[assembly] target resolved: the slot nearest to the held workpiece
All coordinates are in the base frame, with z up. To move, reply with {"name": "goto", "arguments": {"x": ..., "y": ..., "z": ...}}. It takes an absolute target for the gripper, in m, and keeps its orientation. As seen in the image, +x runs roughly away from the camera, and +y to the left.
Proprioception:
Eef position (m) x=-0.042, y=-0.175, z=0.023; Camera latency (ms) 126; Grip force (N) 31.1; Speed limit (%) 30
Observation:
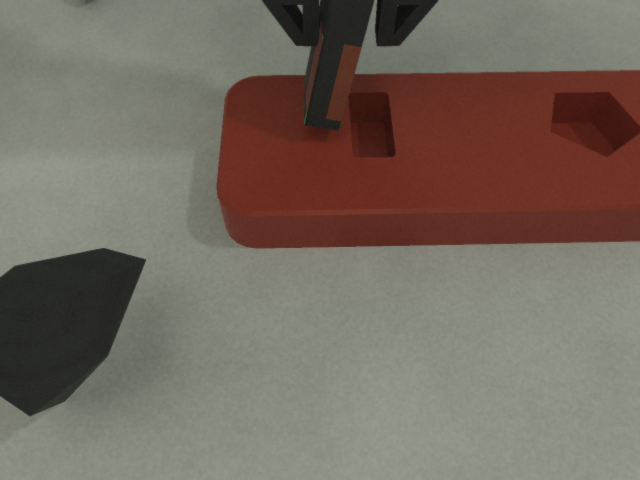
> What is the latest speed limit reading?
30%

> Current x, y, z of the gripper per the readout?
x=-0.042, y=-0.175, z=0.023

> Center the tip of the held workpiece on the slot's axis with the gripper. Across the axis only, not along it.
{"name": "goto", "arguments": {"x": -0.045, "y": -0.185, "z": 0.023}}
